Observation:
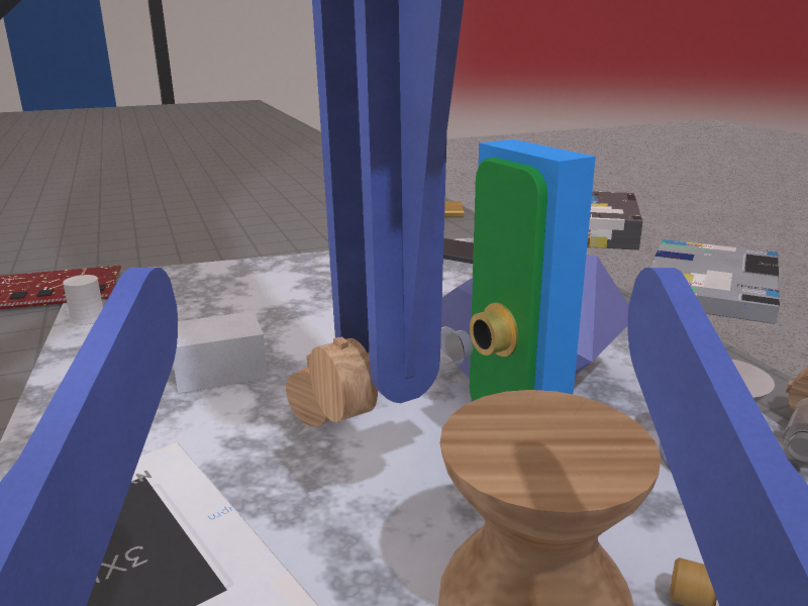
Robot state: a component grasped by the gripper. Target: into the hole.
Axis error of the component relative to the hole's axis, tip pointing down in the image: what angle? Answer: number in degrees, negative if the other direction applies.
-1
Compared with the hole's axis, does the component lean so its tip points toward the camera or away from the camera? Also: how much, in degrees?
away, 1°
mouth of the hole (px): [482, 334]
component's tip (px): [464, 343]
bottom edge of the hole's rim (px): [486, 349]
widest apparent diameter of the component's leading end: 27 px
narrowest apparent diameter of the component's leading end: 15 px
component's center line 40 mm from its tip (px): [355, 376]
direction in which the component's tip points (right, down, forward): [0.84, -0.21, 0.49]
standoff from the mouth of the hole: 7.0 mm
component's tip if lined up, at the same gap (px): [464, 339]
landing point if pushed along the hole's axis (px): [482, 338]
